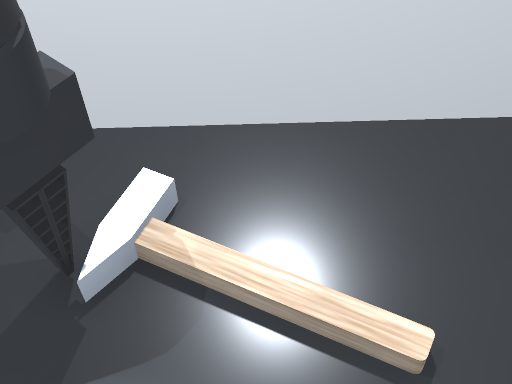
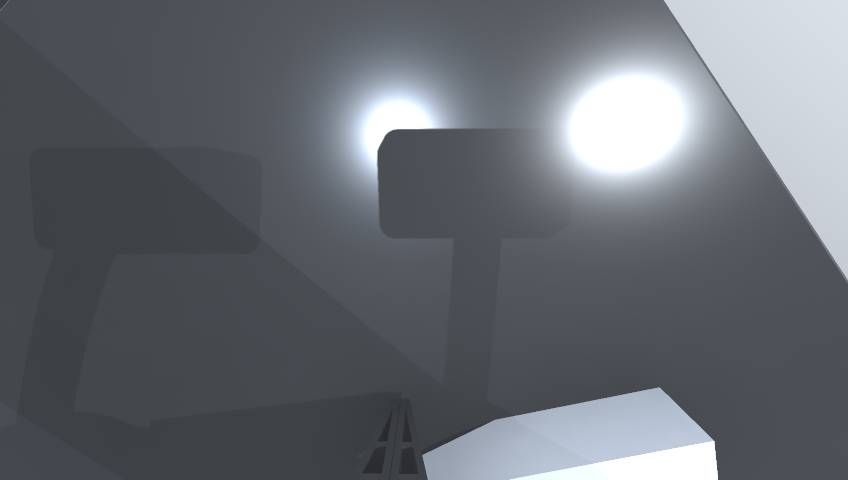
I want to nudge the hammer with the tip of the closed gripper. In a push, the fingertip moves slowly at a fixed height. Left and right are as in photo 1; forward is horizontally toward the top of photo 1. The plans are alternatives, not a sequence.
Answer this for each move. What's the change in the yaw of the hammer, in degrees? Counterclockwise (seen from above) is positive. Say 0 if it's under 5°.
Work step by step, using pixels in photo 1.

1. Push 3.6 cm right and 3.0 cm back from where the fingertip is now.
Center of mass: [147, 232]
Path: [65, 268] to [106, 302]
Looking along the push, its line passes 6.1 cm right of the center of mass.
Pushing on the right turns it counterclockwise.
Answer: 21

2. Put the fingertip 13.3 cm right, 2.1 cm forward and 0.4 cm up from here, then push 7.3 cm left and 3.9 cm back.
Center of mass: [147, 232]
Path: [237, 241] to [139, 284]
Looking along the push, its line passes 4.0 cm left of the center of mass.
Pushing on the left turns it clockwise.
Answer: -53

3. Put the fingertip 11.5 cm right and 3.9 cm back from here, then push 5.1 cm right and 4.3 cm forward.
Center of mass: [147, 232]
Path: [210, 311] to [279, 260]
Looking along the push, its line passes 8.4 cm right of the center of mass.
Pushing on the right turns it counterclockwise.
Answer: 24

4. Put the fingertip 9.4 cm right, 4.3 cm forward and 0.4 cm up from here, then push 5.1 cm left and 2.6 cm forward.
Center of mass: [147, 232]
Path: [188, 218] to [129, 194]
Looking along the push, its line passes 2.8 cm right of the center of mass.
Pushing on the right turns it counterclockwise.
Answer: 36

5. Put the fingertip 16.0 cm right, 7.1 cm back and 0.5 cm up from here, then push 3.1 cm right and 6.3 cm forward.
Center of mass: [147, 232]
Path: [273, 348] to [312, 270]
Looking along the push, its line passes 13.1 cm right of the center of mass.
Pushing on the right turns it counterclockwise.
Answer: 19
